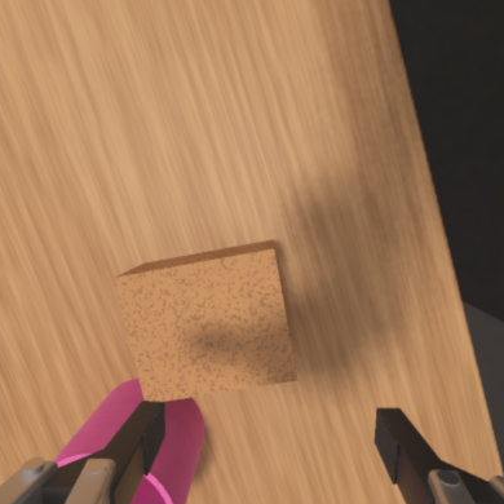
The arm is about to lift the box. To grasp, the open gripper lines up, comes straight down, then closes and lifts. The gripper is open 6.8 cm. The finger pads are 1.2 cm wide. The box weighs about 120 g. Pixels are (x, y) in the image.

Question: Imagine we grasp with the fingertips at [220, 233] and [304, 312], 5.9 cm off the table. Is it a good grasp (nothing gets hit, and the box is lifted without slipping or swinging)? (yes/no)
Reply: no
